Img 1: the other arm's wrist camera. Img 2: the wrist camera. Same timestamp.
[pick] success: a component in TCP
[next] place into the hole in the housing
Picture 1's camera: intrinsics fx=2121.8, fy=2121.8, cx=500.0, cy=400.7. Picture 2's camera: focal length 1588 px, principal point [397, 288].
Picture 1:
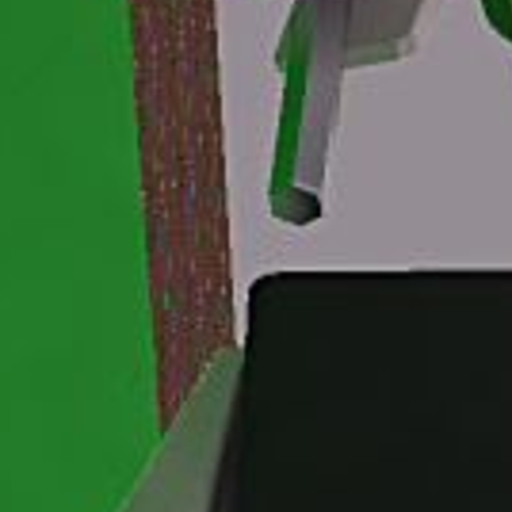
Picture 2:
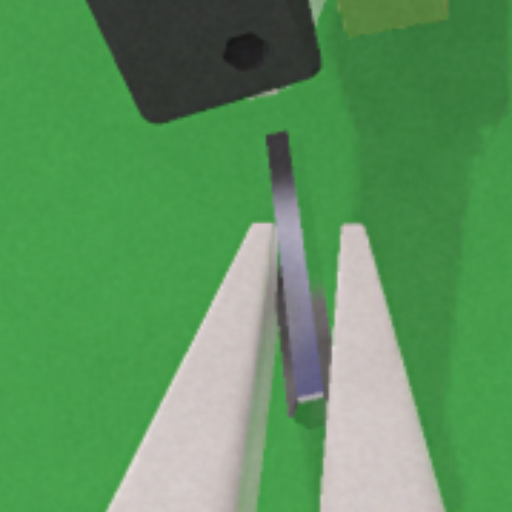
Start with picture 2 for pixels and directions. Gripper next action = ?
Tilt the component's tail end 3 degrees away from the camera, pivoting on its tip. Turn it 5 degrees counterclockwise, as seen from its tail end. Move the component 0.0019 m left and 0.0036 m towards the camera. Then guide it straight in.
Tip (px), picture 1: [297, 206]
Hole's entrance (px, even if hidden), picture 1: [351, 333]
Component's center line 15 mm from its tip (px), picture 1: [314, 75]
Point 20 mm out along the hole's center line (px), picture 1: [354, 141]
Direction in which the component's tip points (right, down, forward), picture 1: [-0.02, 0.72, -0.69]
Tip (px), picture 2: [280, 146]
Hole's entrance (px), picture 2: [246, 52]
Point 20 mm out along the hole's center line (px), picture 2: [265, 175]
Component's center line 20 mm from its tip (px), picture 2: [297, 275]
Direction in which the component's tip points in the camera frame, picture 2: [-0.13, -0.65, 0.75]
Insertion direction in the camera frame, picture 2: [-0.16, -0.69, 0.71]
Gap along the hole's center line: 0.0115 m
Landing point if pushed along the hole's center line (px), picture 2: [268, 77]
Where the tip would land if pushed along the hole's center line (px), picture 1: [292, 321]
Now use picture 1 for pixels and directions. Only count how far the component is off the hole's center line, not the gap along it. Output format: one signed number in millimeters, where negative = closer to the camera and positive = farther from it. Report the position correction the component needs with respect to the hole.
1.0
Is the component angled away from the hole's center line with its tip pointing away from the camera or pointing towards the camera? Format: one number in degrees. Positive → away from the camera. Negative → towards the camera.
-1
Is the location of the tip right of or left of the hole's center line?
Left
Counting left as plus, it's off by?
4.0 mm
